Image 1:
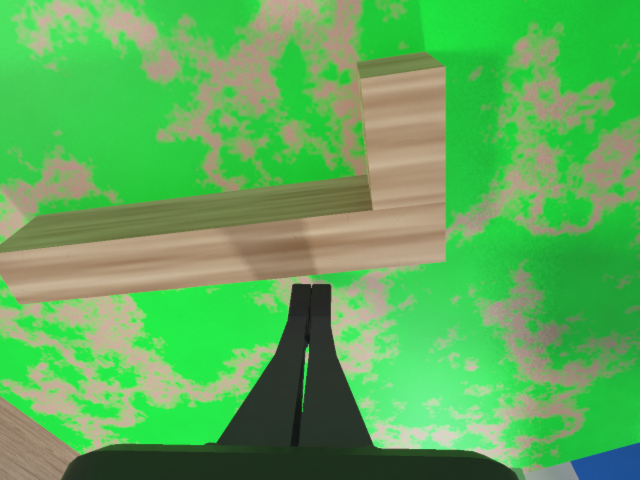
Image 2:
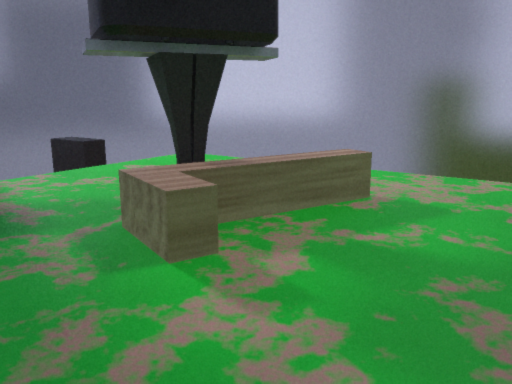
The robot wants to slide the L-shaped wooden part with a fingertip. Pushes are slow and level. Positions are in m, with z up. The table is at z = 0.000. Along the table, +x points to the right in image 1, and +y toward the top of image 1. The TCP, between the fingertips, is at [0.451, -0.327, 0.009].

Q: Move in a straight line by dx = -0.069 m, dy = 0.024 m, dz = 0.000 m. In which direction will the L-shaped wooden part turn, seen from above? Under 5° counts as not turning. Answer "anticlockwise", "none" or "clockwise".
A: clockwise
